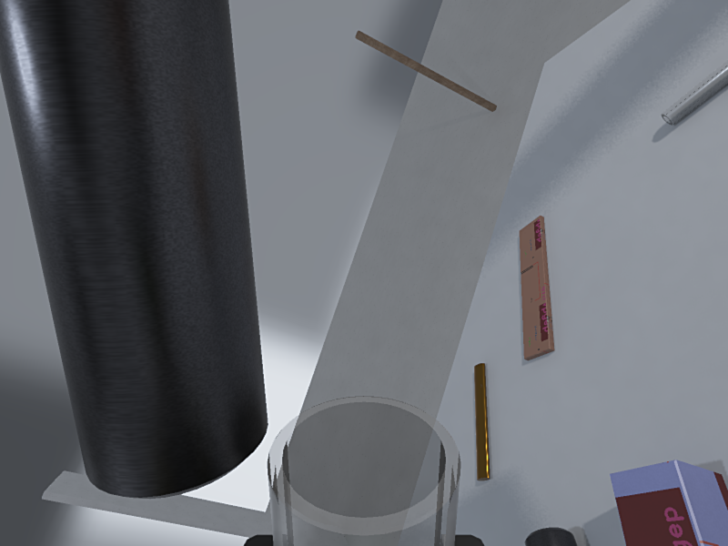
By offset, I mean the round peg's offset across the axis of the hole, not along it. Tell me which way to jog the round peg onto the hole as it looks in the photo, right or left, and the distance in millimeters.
Right, 29 millimeters
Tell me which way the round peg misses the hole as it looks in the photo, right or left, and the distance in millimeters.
Left, 29 millimeters
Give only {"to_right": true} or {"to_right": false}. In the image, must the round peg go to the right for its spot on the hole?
{"to_right": true}
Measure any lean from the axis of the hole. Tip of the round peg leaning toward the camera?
Yes
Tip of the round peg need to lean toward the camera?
No
